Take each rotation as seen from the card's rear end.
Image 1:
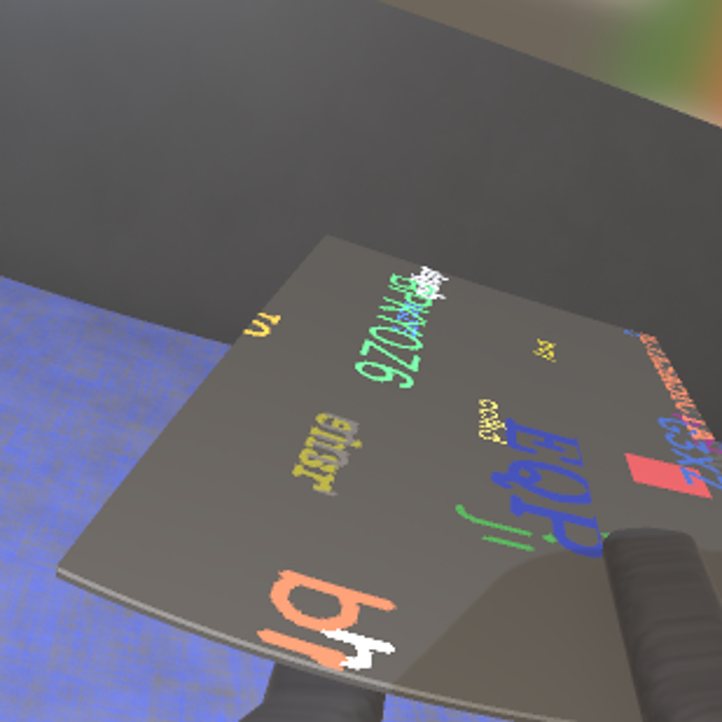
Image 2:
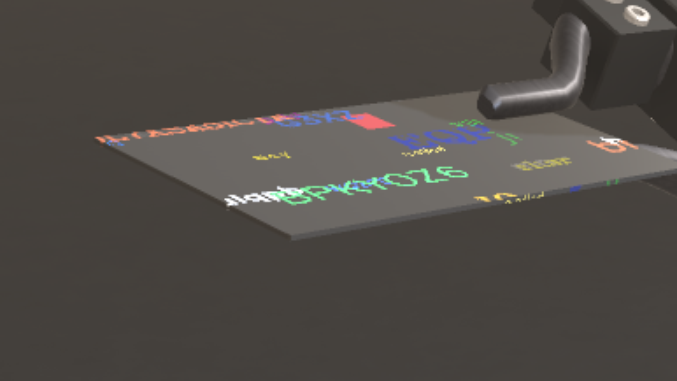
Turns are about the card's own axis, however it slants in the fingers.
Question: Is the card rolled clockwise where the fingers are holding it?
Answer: yes
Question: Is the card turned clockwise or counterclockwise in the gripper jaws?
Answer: clockwise
